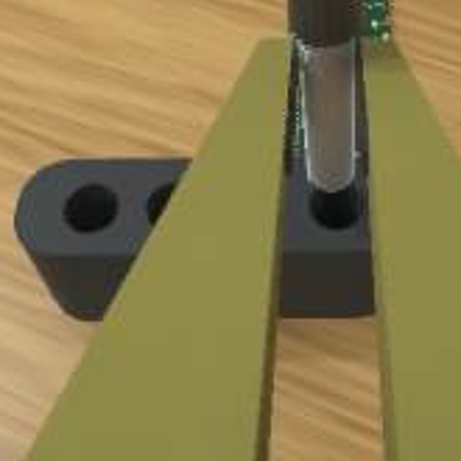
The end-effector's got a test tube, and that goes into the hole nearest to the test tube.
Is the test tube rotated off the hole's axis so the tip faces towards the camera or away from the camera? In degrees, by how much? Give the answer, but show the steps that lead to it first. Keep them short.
If it were straight, the test tube would be seen about 30° from end-on
It's seen about 36° from end-on
Its rear end leans 36 - 30 = 6° away from the camera, so its tip points towards the camera
Answer: Towards, 6°
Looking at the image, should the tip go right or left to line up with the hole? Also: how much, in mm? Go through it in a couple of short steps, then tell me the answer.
Tip at (331, 173), hole at (336, 204)
Gap along the axis ≈ 13.5 mm
Pushed straight in, it lands at (330, 203)
Its miss has a component of 5.4 px left
Scale that way ≈ 4.51 px/mm
Offset = 5.4 / 4.51 = 1.2 mm
Answer: Right, 1.2 mm
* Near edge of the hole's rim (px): (336, 230)
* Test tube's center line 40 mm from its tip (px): (326, 40)
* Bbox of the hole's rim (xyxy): [309, 180, 363, 229]
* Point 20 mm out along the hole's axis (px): (337, 158)
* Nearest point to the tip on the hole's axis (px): (336, 174)
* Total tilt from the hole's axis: 6°
